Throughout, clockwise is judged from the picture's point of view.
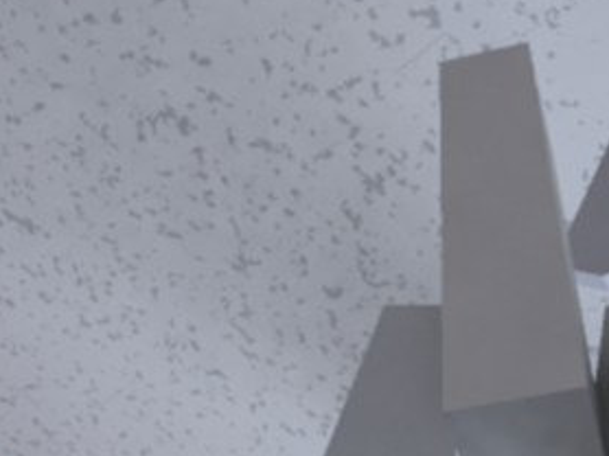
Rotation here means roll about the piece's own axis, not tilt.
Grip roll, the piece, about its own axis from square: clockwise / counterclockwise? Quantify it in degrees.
counterclockwise, 14 degrees
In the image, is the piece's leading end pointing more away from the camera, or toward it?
away
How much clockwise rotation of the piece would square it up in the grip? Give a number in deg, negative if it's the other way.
14
